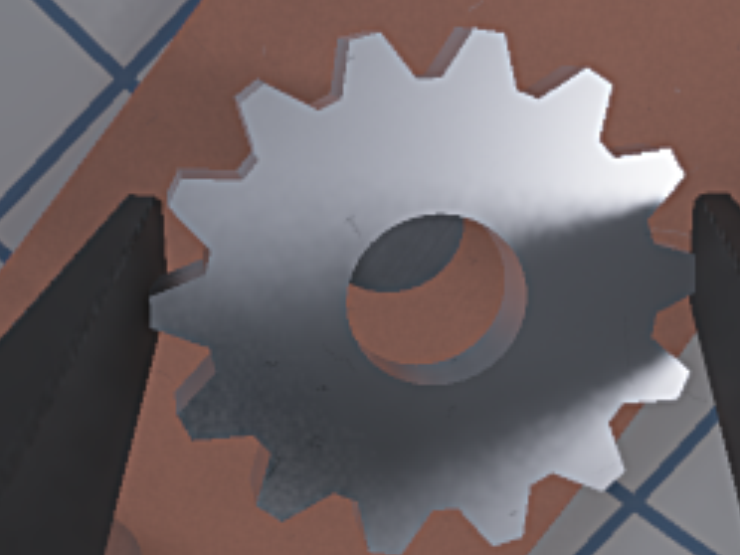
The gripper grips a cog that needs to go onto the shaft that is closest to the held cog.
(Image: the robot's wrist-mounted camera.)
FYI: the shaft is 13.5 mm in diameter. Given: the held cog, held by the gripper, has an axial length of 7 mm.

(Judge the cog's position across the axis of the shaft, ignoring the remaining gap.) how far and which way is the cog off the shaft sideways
3.0 mm right

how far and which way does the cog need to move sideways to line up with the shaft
3.0 mm left

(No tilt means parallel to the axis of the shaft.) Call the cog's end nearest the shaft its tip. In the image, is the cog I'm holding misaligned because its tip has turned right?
No

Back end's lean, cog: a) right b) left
a

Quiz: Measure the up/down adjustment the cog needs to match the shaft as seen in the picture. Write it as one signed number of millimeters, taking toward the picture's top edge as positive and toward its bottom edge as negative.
+4.7 mm
